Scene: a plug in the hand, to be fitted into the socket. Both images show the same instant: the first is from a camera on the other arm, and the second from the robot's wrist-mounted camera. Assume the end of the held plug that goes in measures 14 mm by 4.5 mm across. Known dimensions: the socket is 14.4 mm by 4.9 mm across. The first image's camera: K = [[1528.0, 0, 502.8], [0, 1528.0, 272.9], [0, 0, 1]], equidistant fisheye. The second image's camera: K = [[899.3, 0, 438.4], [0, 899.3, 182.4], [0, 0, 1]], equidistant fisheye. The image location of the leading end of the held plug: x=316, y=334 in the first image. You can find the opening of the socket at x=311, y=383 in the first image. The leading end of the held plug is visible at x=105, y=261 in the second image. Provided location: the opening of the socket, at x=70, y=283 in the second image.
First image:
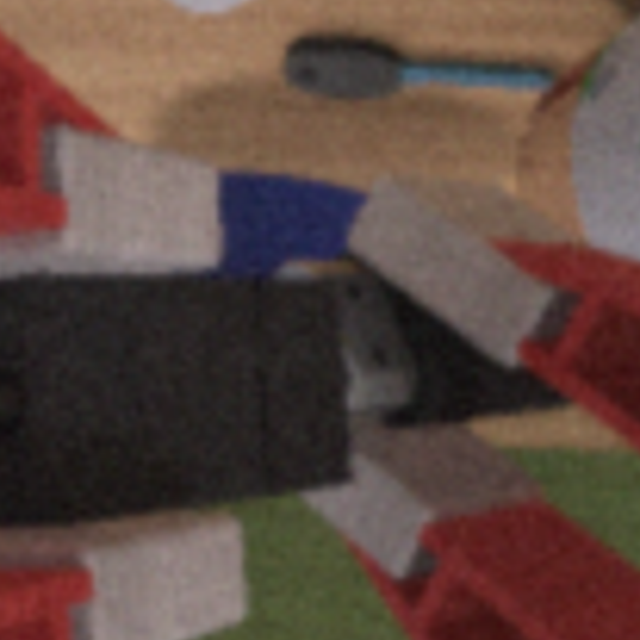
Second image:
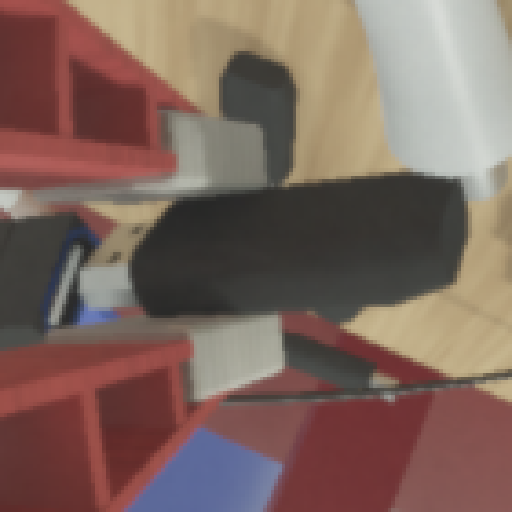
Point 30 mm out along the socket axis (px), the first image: x=501, y=370
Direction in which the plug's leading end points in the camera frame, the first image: [-0.53, -0.02, -0.85]
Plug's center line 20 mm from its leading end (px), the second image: x=244, y=249
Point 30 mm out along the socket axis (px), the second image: x=285, y=268
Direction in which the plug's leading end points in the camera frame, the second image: [-0.96, 0.11, 0.27]
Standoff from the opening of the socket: 3.1 mm
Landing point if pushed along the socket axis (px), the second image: x=86, y=262
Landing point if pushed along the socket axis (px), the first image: x=293, y=335

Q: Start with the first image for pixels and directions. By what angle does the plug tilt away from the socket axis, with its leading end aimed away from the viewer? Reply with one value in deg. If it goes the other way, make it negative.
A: 0.0

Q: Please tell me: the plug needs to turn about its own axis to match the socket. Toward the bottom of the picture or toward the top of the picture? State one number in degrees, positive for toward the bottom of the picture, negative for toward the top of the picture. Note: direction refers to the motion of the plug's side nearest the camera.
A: +21.8

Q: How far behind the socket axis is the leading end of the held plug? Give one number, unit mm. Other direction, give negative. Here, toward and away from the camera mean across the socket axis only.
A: +1.6

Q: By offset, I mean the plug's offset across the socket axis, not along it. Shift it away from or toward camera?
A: Toward

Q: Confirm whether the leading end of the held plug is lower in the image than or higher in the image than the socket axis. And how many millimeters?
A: Higher, 4.1 mm

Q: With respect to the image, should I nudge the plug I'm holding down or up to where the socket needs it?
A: down
